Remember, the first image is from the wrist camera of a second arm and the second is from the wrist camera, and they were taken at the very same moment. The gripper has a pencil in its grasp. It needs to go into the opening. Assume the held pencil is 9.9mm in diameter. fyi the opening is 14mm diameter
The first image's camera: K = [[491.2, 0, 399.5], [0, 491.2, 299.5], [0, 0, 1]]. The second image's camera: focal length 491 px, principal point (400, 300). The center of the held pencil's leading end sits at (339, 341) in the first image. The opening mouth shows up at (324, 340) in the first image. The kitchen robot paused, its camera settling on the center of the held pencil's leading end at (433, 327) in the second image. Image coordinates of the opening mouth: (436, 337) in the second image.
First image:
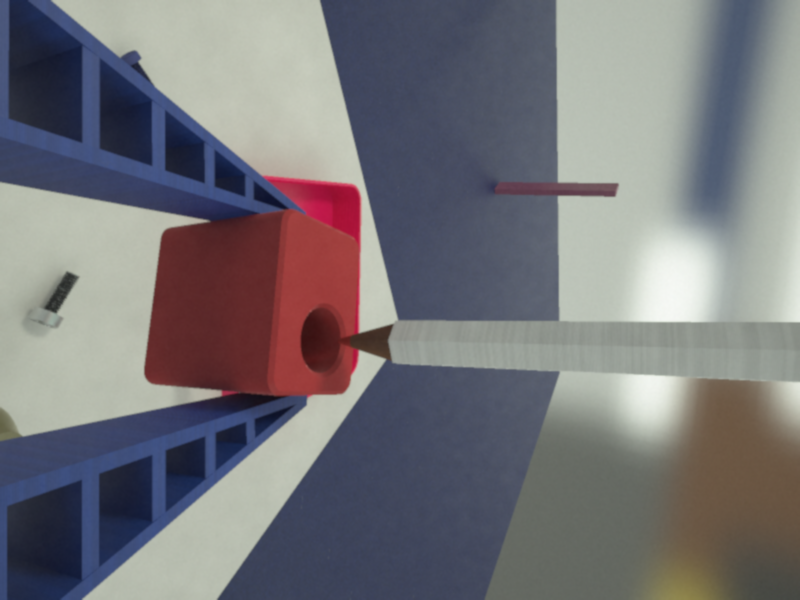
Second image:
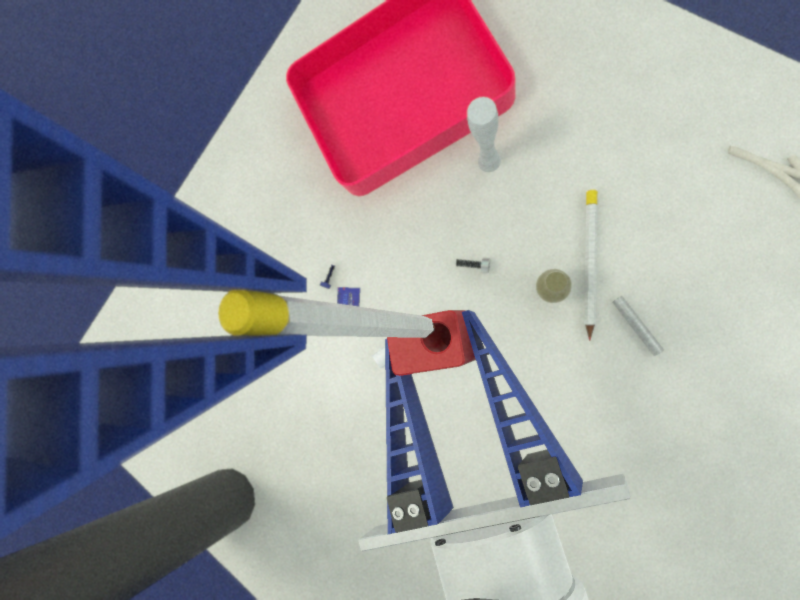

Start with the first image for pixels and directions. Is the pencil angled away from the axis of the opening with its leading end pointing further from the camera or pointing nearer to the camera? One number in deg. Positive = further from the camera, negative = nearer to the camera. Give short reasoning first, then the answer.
If it were straight, the pencil would be seen about 54° from end-on
It's seen about 57° from end-on
Its back end leans 57 - 54 = 3° further from the camera, so its leading end points nearer to the camera
So: -3
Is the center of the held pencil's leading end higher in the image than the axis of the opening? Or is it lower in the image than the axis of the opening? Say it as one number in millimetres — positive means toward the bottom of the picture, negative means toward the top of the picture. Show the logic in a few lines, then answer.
Leading end at (339, 341), opening at (324, 340)
Gap along the axis ≈ 0.2 mm
Pushed straight in, it lands at (338, 340)
Its miss has a component of 0.7 px toward the bottom of the picture
Scale that way ≈ 4.63 px/mm
Offset = 0.7 / 4.63 = 0.2 mm
So: 0.2
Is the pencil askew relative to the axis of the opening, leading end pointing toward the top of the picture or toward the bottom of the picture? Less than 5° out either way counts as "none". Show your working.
Leading end at (339, 341)
50 mm back along its center line: (578, 347)
If it were straight, that would be at (576, 344)
The difference has a component of 2.7 px toward the bottom of the picture
At about 5.78 px/mm, that's 2.7 / 5.78 = 0.5 mm
Its back end leans asin(0.5 / 50) = 1° that way, so its leading end points toward the top of the picture
So: none
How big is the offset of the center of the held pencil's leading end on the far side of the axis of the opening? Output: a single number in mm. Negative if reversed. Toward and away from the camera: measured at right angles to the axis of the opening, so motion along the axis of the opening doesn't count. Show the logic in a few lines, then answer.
The first image: leading end at (339, 341), opening at (324, 340)
The second image: leading end at (433, 327), opening at (436, 337)
Let g be the gap along the axis, d the offset away from the first image's camera, and s the offset downward in the first image
s ≈ 0.1 mm
In the first image it looks 3.1 mm out along the axis: 0.79 g + 0.61 d = 3.1
In the second image it looks -4.9 mm across the axis (down is positive): -1.0 d - 0.09 s = -4.9
Solving: g = 0.1 mm, d = 4.9 mm
So: 4.9
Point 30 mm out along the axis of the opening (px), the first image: (456, 342)
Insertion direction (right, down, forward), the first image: [-0.88, 0.03, 0.48]
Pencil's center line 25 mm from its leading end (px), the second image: (415, 325)
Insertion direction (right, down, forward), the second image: [0.36, 0.02, 0.93]
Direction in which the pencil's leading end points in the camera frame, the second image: [0.37, 0.07, 0.93]
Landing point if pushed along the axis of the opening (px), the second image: (433, 327)
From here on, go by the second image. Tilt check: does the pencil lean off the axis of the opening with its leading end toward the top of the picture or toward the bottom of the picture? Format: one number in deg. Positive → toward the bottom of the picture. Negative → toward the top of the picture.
3
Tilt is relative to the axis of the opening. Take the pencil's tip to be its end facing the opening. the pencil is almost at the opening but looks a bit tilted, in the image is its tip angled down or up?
its tip is angled down.
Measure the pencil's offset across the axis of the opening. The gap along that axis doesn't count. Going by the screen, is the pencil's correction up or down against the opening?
The correction is down on the screen.
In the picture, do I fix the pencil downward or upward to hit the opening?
Fix it downward in the picture.
